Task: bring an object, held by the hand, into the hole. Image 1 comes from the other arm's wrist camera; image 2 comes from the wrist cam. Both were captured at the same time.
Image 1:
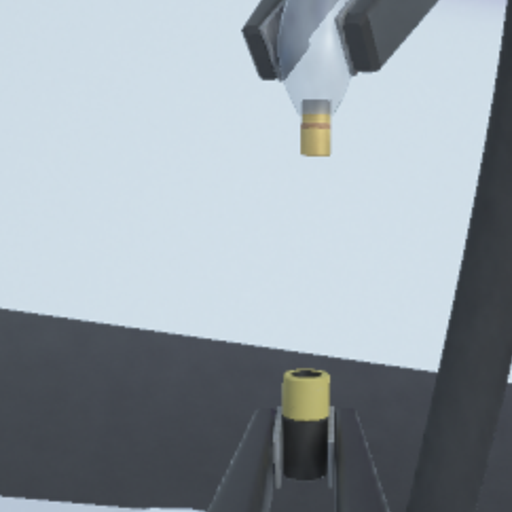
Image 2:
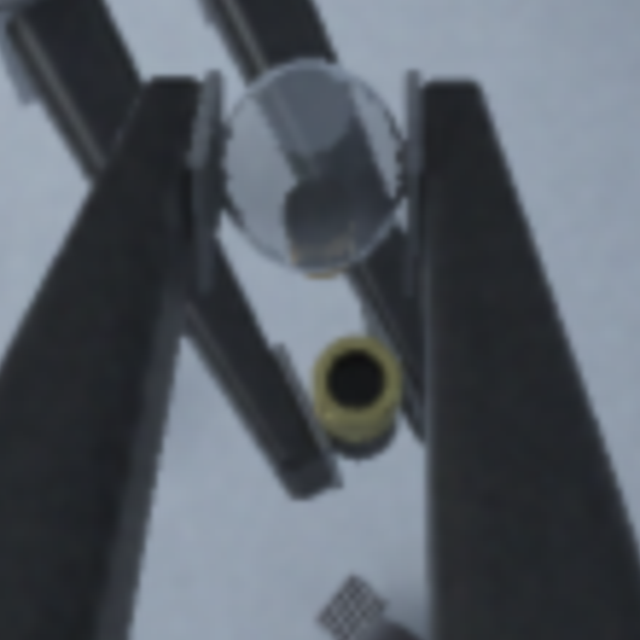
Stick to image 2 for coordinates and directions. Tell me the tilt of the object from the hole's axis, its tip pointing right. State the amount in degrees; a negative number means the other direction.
1
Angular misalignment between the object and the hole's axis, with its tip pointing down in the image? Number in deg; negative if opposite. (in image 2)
2
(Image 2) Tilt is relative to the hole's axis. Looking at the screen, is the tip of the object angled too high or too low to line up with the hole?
Too low
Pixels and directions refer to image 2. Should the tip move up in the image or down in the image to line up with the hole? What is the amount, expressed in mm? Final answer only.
down, 2.2 mm
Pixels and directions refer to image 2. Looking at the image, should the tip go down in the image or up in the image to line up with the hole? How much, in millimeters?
down, 2.2 mm
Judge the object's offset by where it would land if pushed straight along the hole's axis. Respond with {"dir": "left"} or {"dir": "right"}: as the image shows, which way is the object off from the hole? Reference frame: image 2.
{"dir": "left"}
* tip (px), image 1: x=315, y=155
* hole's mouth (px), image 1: x=306, y=374
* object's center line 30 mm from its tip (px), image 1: x=317, y=7
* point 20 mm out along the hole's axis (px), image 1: x=307, y=287
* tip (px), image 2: x=321, y=248
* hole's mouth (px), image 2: x=355, y=379
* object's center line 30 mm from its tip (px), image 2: x=308, y=137
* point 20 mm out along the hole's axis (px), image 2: x=353, y=340
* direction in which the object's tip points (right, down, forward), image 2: [-0.01, 0.49, 0.87]
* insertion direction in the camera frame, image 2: [-0.02, 0.46, 0.89]
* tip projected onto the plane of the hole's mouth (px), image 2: x=333, y=360
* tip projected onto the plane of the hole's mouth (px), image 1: x=312, y=377
